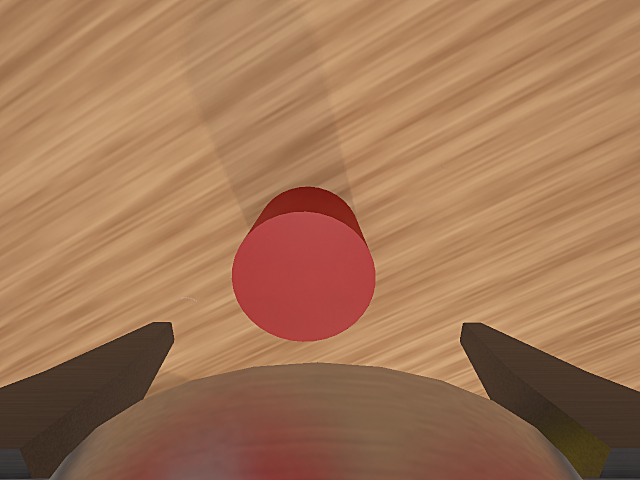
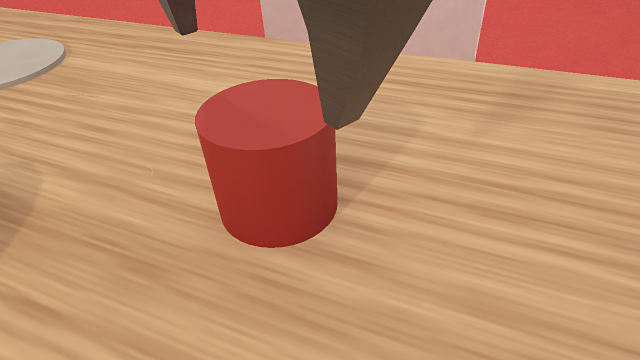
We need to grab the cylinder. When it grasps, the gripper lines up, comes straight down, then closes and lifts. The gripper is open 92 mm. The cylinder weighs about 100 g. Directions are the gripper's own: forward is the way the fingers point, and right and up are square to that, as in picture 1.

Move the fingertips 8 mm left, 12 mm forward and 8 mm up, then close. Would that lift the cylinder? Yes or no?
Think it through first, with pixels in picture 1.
Open fingertips: [161, 290] and [428, 291]
Their height above the table: 59 mm
Way in: clear.
Between the pads: nothing. They close 10 mm short of it.
Answer: No

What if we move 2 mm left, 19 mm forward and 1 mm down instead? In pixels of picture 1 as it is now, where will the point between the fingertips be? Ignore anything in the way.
[312, 304]

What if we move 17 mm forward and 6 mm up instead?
[317, 290]
